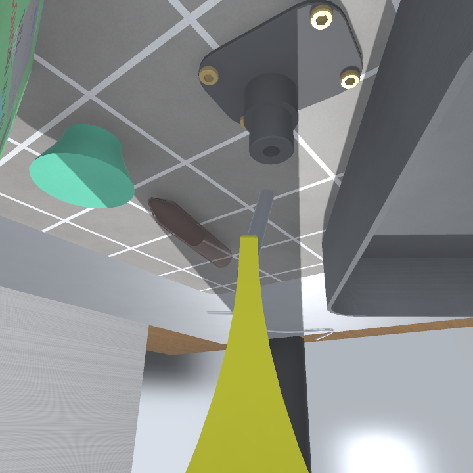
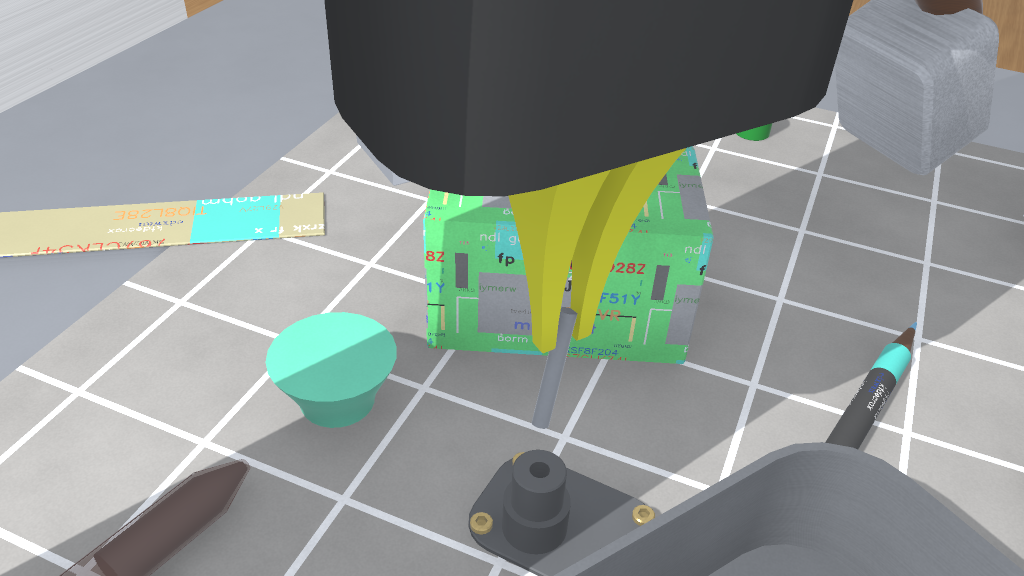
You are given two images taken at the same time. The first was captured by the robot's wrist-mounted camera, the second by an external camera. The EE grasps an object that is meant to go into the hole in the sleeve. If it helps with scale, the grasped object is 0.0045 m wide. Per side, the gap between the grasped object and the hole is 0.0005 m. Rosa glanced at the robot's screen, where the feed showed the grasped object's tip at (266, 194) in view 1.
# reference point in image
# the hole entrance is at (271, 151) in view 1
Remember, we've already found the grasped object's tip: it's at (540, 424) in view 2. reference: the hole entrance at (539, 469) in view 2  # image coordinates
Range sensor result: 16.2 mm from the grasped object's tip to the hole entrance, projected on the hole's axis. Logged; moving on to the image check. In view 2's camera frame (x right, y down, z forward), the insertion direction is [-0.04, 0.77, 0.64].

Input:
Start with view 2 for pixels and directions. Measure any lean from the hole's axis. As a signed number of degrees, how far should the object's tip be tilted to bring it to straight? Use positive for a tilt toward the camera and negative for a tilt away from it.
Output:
-20.5°

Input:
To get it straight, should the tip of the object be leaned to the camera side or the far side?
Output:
Lean it 20.5° to the far side.

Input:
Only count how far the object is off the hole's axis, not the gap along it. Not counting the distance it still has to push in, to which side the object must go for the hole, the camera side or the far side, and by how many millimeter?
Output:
To the camera side, 1.4 mm.

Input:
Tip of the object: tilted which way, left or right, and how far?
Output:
7.9° to the left

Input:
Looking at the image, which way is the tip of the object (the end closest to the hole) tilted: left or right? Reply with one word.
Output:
left

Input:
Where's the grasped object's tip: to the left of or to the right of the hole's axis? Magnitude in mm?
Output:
left, 0.9 mm
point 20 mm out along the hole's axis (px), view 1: (272, 206)
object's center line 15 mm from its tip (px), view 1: (257, 229)
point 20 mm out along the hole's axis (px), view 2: (544, 418)
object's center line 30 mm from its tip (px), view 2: (567, 316)
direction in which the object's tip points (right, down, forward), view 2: [-0.20, 0.92, 0.34]
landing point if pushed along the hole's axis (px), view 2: (536, 465)
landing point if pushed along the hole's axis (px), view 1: (266, 151)

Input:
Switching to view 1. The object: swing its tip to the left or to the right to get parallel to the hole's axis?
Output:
left

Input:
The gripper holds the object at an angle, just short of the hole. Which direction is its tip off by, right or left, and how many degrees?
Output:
Right, 10.2 degrees
